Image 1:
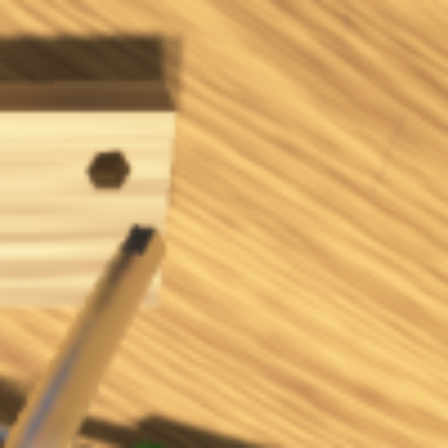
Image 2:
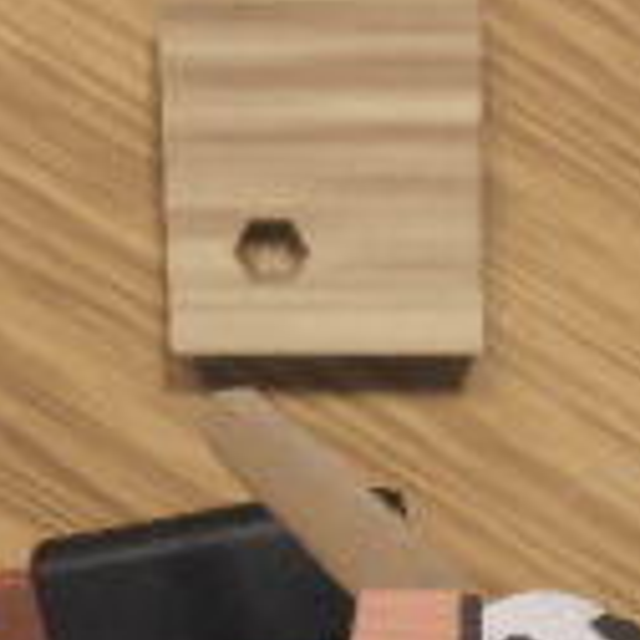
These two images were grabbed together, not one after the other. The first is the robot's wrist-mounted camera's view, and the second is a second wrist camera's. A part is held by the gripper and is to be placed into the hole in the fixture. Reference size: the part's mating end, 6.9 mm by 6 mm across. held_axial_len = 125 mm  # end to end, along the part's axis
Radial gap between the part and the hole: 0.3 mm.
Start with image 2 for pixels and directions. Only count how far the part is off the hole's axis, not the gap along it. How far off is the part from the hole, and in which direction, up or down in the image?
6.6 mm down
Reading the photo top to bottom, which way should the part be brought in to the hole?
Toward the top
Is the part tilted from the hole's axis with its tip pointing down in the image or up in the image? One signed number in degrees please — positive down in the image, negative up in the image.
0
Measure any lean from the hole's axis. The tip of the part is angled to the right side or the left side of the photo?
It is angled to the left side.
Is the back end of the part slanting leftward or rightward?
It slants rightward.
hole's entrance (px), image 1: (108, 170)
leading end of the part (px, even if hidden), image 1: (144, 244)
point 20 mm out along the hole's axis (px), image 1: (122, 221)
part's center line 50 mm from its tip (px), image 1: (50, 420)
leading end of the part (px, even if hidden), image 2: (233, 421)
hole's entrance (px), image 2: (270, 253)
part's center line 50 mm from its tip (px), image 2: (404, 582)
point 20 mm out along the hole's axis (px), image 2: (253, 295)
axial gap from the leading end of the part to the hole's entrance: 42.1 mm
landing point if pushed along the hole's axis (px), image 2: (270, 317)
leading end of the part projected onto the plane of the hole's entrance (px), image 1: (112, 133)
